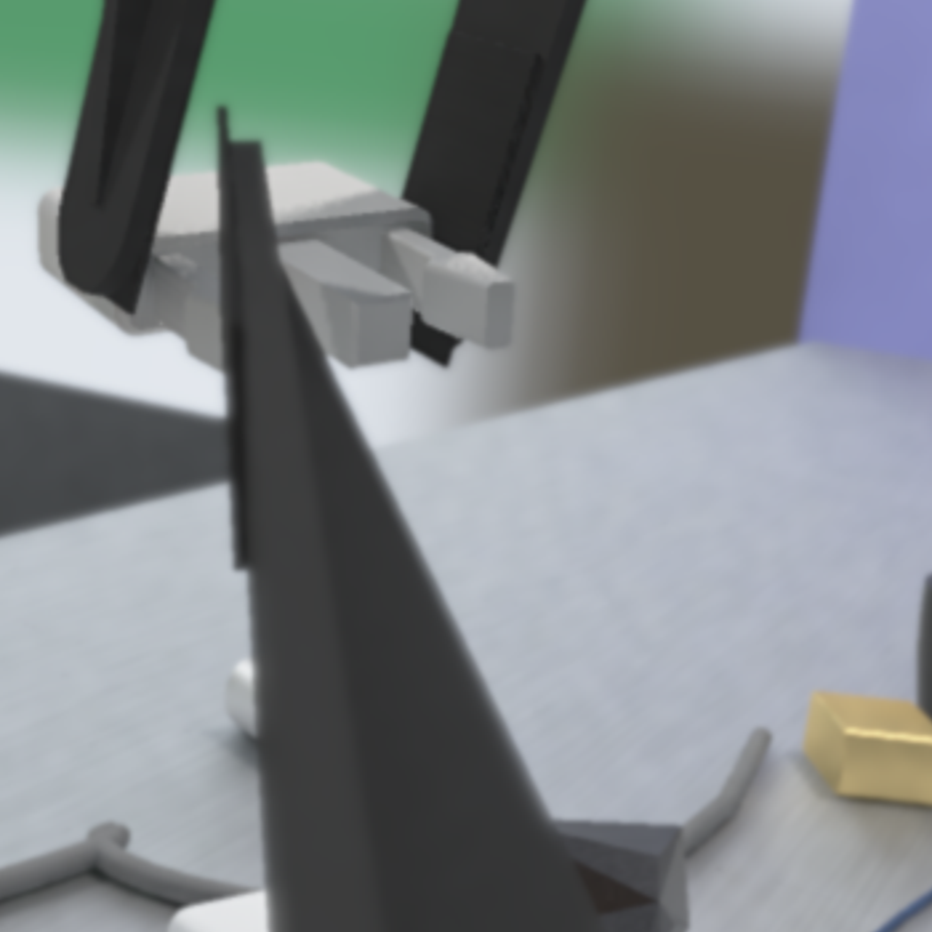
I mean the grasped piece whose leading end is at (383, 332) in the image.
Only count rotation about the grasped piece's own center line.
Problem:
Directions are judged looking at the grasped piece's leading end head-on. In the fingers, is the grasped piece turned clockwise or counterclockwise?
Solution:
Counterclockwise
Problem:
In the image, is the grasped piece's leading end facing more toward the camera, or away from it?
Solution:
Toward
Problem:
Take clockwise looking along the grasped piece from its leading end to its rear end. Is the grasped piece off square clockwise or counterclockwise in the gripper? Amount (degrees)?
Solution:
17° counterclockwise
